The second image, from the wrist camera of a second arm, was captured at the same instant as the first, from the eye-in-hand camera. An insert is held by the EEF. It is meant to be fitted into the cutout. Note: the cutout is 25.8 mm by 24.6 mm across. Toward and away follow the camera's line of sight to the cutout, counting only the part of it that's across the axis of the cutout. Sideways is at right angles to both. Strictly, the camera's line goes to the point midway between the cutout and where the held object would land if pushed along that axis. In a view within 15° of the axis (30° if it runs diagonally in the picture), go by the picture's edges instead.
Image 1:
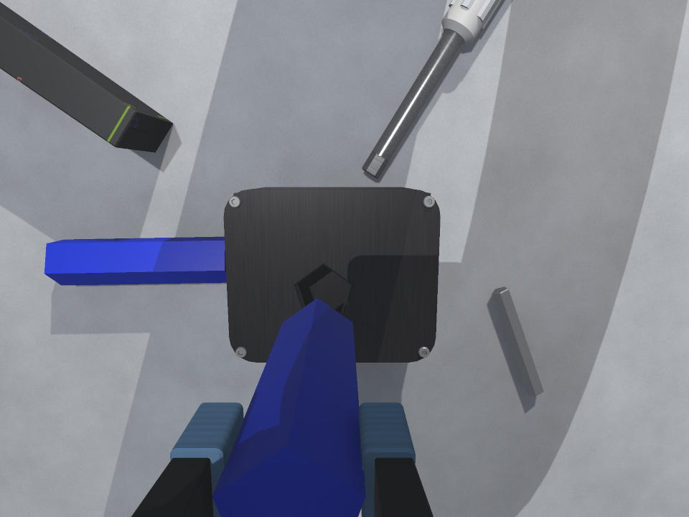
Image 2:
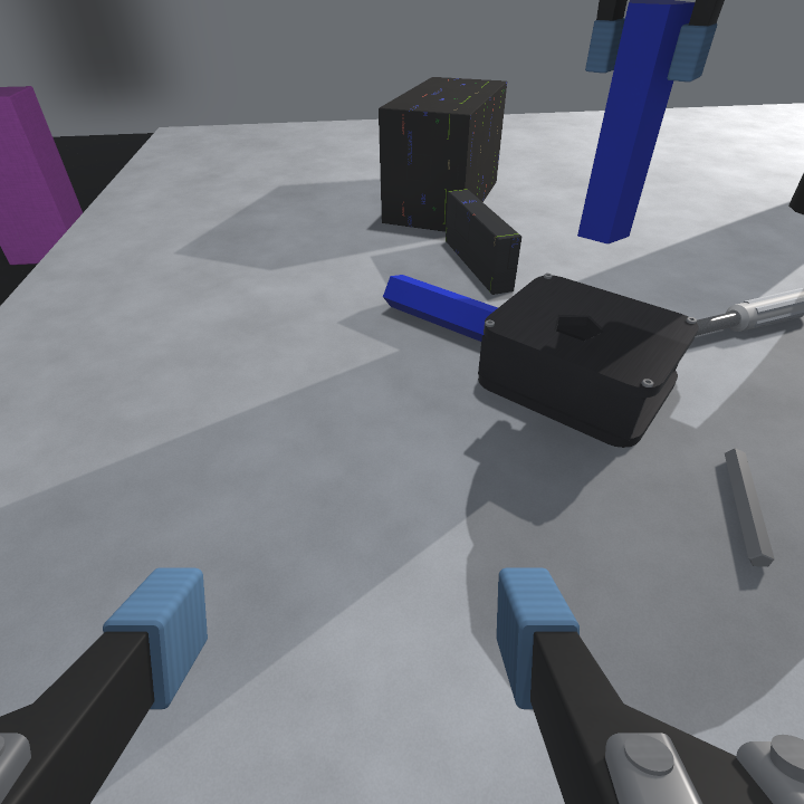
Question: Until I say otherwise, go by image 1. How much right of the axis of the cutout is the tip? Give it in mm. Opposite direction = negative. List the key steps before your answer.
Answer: Tip at (317,333), cutout at (323,294)
Gap along the axis ≈ 53.0 mm
Pushed straight in, it lands at (323,295)
Its miss has a component of 0.1 px right
Scale that way ≈ 2.16 px/mm
Offset = 0.1 / 2.16 = 0.0 mm
Answer: 0.0
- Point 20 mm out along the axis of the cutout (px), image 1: (321,306)
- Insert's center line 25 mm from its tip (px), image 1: (313,361)
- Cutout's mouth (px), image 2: (578,326)
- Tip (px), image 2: (601,233)
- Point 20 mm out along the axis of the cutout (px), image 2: (586,293)
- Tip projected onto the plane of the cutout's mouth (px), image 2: (577,326)
